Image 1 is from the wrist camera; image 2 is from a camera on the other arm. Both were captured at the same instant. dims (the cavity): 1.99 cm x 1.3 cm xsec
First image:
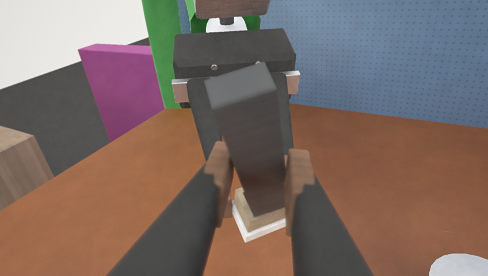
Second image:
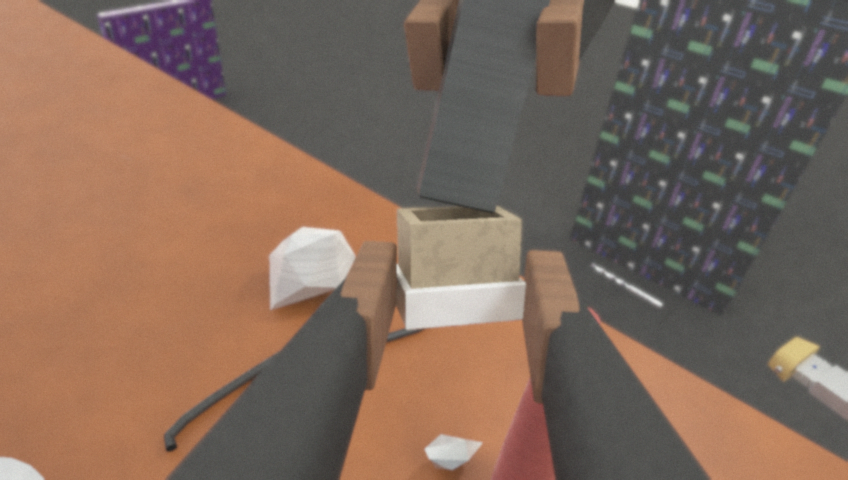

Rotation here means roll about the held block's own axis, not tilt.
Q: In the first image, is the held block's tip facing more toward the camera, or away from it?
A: away
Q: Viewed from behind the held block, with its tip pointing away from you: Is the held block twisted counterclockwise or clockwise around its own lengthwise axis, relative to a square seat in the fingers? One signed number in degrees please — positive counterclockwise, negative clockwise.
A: 22
